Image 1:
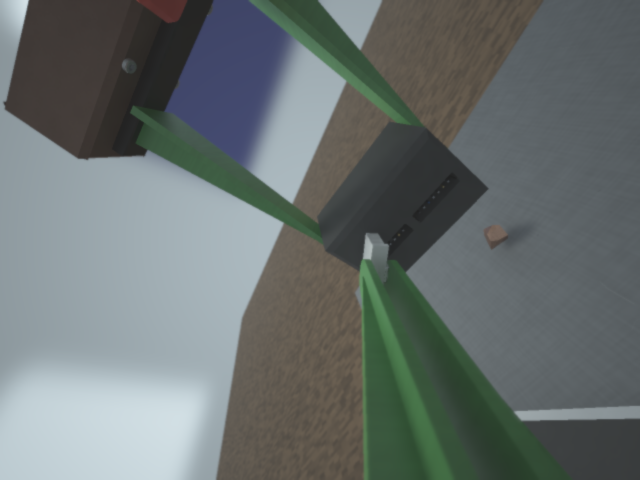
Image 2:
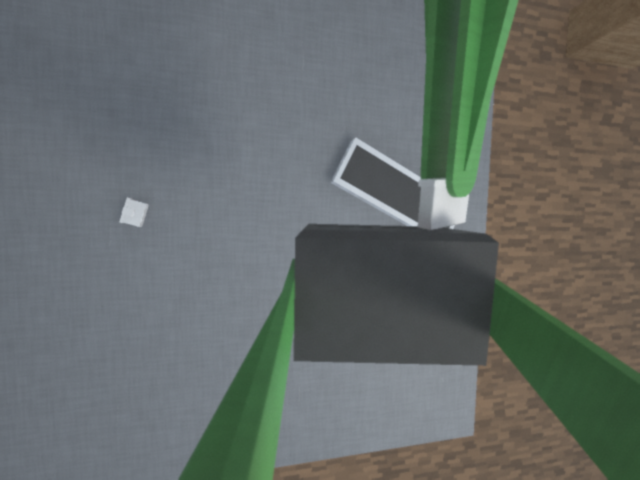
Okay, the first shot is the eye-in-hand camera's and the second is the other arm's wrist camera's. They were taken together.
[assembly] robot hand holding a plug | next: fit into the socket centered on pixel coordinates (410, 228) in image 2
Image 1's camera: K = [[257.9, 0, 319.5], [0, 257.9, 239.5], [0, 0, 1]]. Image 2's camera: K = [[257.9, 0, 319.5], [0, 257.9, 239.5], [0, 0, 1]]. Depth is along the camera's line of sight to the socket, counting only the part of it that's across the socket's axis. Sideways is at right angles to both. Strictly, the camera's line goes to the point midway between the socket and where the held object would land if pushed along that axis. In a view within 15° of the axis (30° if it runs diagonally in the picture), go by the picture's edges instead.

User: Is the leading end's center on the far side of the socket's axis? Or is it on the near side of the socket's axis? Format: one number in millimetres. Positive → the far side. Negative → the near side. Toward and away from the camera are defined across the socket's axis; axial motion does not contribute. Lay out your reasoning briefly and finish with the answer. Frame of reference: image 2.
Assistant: Image 2: leading end at (442, 225), socket at (410, 228)
Image 1: leading end at (369, 256), socket at (391, 245)
Let g be the gap along the axis, d the offset away from image 2's camera, and s the offset to the right in image 2
s ≈ 10.1 mm
In image 2 it looks 1.4 mm out along the axis: 1.0 g + 0.06 d = 1.4
In image 1 it looks -1.3 mm out along the axis: 0.58 g + 0.81 d - 0.08 s = -1.3
Solving: g = 1.5 mm, d = -1.7 mm
Answer: -1.7
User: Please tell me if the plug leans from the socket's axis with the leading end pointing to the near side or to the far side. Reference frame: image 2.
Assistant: Far side
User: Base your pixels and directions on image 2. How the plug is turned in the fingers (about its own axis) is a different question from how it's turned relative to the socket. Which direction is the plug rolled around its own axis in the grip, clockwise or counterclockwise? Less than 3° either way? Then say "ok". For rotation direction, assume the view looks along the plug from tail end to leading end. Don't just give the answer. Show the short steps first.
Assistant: Across its leading end, its midline runs from (435, 223) to (449, 226)
Square in the fingers, that would run from (435, 223) to (449, 226)
So it's rolled about 0°
Answer: ok
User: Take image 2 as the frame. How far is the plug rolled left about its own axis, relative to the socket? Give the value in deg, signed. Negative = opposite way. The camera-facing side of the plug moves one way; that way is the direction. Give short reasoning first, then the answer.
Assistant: Across its leading end, its midline runs from (435, 223) to (449, 226)
Matched to the socket, that would run from (438, 223) to (445, 226)
So it's rolled about 34° right
Answer: -34
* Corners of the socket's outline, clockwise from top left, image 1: (405, 223), (414, 229), (379, 266), (370, 261)
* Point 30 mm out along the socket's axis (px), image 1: (425, 292)
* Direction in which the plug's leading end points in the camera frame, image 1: [0.01, -0.35, 0.94]
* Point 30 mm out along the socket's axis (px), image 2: (416, 141)
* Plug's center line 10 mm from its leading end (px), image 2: (445, 195)
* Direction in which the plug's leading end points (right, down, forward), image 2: [0.01, 0.96, 0.27]
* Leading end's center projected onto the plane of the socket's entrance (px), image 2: (441, 229)
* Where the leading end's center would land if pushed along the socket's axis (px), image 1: (368, 254)
